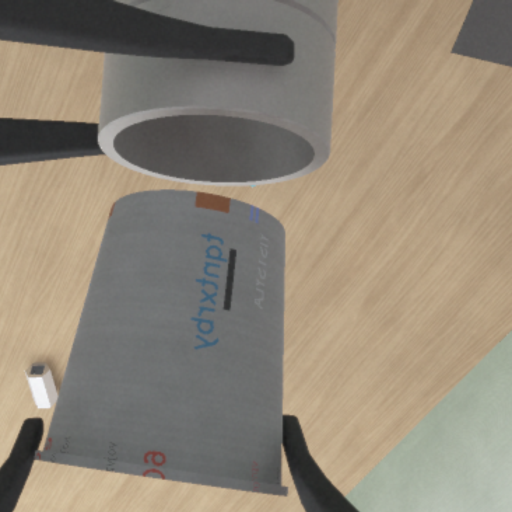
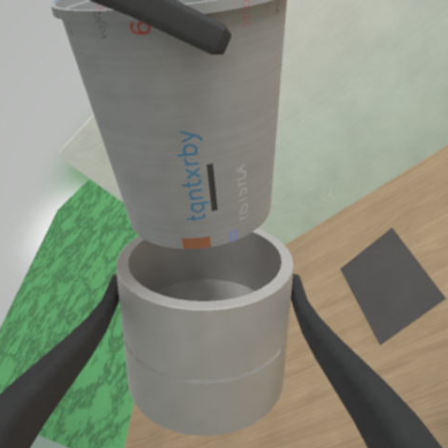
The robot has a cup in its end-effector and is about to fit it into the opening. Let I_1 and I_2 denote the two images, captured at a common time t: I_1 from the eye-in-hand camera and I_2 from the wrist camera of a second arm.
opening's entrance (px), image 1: (213, 153)
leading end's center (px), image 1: (197, 225)
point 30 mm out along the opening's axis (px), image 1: (205, 277)
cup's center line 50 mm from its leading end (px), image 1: (166, 438)
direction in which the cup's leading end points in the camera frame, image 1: [0.14, -0.97, 0.19]
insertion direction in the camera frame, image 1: [0.07, -0.99, 0.08]
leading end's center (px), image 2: (200, 208)
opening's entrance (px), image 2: (205, 257)
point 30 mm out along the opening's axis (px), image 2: (204, 166)
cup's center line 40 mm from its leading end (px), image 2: (183, 71)
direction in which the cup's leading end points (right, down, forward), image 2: [0.09, 0.85, 0.52]
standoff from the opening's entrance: 18 mm
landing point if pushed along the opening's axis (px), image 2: (200, 261)
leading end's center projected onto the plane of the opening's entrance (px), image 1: (202, 149)
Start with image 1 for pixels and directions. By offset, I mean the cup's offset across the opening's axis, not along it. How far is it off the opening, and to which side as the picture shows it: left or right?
3 mm to the left
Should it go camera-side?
No.
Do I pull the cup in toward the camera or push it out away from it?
Push it out away from the camera, 2 mm.
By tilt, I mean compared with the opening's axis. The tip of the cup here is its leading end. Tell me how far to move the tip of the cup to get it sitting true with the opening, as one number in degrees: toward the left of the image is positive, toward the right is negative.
4°
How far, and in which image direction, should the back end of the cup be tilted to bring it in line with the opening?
4° to the right
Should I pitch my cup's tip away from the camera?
No.
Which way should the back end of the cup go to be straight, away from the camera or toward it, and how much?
Away from the camera, 6 degrees.
